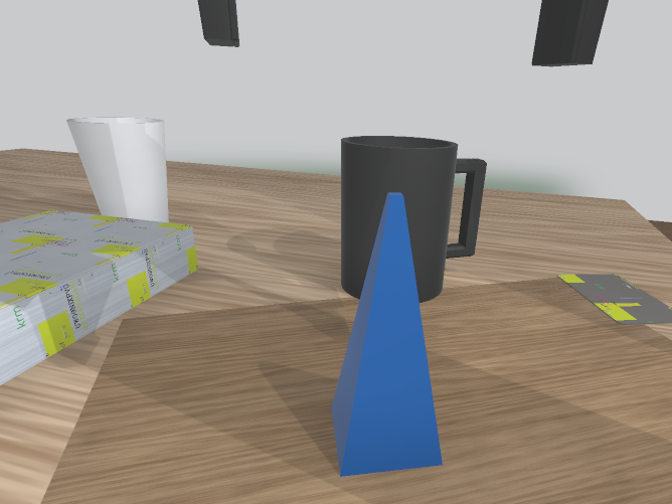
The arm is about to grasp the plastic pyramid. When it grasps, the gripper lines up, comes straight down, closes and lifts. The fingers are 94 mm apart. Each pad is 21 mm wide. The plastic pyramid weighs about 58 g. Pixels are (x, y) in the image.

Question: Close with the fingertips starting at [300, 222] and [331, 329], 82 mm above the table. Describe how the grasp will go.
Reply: The fingers miss it, and close on air.
